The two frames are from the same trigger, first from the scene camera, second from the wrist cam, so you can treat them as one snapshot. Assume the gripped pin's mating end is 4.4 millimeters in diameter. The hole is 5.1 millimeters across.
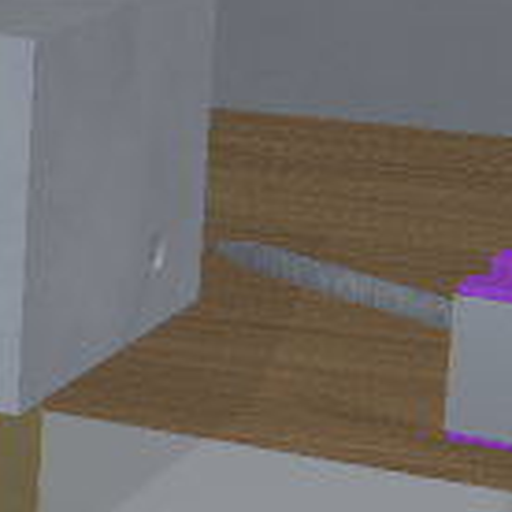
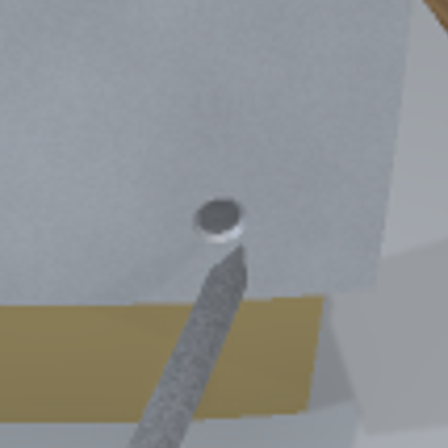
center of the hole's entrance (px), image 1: (157, 251)
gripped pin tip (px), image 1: (211, 244)
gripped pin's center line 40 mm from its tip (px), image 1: (414, 304)
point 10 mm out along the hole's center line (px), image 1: (216, 260)
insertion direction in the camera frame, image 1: [-0.92, -0.12, 0.37]
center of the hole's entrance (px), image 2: (220, 220)
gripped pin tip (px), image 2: (241, 247)
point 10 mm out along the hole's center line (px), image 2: (232, 269)
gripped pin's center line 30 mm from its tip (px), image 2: (167, 416)
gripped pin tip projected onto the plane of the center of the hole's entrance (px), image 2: (230, 206)
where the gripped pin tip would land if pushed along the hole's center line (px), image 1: (160, 236)
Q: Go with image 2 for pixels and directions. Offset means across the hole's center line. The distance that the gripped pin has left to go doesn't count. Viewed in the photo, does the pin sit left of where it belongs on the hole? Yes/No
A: No
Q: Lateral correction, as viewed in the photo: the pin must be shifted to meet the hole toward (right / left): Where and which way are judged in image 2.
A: Left
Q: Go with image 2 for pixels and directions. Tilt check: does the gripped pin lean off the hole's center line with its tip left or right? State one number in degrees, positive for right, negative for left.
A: 20
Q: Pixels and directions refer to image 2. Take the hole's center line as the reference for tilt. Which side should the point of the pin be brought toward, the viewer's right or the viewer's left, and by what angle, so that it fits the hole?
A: The viewer's left, 20°
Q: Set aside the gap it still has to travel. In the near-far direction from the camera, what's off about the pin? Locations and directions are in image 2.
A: It's too near the camera.
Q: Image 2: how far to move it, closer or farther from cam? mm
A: farther, 1.8 mm
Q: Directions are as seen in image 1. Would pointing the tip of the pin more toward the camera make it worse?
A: No
